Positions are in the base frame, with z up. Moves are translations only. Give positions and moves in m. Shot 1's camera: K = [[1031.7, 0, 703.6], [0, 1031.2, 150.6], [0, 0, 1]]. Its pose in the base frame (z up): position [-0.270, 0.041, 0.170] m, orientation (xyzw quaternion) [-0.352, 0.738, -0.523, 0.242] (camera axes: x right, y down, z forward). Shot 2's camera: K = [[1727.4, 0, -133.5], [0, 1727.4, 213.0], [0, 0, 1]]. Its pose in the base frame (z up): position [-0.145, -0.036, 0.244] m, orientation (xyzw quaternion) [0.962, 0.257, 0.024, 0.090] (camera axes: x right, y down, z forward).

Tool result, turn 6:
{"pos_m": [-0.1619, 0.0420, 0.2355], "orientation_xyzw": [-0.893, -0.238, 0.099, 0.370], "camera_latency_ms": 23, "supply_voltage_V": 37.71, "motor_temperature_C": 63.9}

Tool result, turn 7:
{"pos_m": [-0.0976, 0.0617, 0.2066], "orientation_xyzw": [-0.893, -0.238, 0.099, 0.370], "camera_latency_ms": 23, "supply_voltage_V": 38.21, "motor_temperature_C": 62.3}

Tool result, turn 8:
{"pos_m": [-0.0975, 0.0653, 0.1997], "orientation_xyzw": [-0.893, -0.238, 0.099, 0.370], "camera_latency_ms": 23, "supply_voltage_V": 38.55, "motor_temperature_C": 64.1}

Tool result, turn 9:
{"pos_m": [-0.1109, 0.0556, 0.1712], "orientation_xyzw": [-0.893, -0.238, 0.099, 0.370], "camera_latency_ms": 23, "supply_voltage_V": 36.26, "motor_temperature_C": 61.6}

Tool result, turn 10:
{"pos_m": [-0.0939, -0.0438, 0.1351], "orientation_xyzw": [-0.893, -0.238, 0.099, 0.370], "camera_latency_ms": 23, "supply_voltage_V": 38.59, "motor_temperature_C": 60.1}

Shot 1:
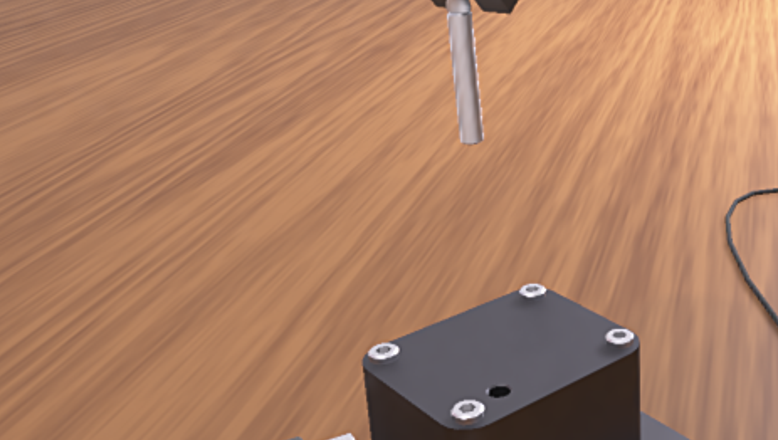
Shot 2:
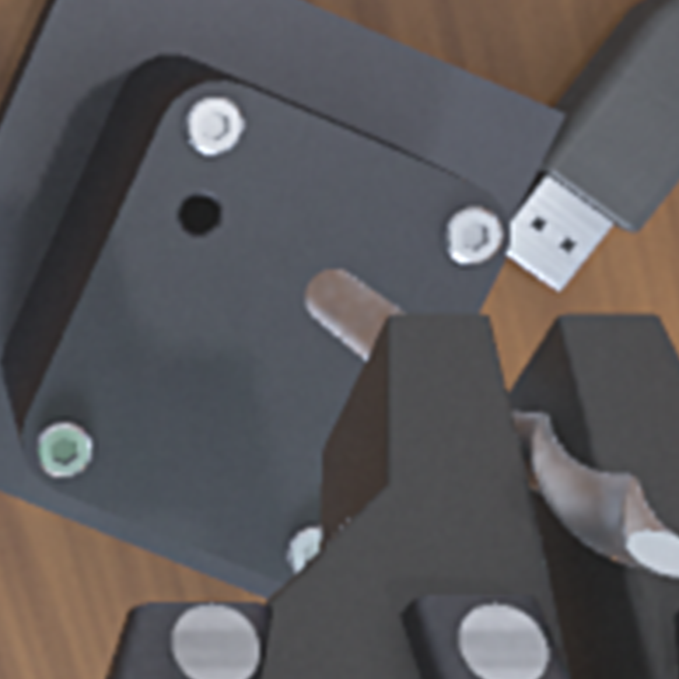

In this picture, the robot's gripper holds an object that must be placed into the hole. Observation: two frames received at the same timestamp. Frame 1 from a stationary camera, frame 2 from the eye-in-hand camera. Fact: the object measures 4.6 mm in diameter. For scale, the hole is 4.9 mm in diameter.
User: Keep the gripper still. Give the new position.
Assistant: [-0.0939, -0.0438, 0.1351]
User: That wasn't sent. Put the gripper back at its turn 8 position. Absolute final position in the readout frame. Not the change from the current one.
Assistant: [-0.0975, 0.0653, 0.1997]
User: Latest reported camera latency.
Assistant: 23 ms
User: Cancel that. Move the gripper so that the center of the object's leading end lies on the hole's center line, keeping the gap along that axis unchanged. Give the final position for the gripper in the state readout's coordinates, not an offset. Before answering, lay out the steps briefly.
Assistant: Now at [-0.0939, -0.0438, 0.1351]
Move by [0.0025, -0.0036, 0.0000]
x: -0.0939 + 0.0025 = -0.0914
y: -0.0438 - 0.0036 = -0.0474
z: 0.1351 + 0.0000 = 0.1351
So: [-0.0914, -0.0474, 0.1351]
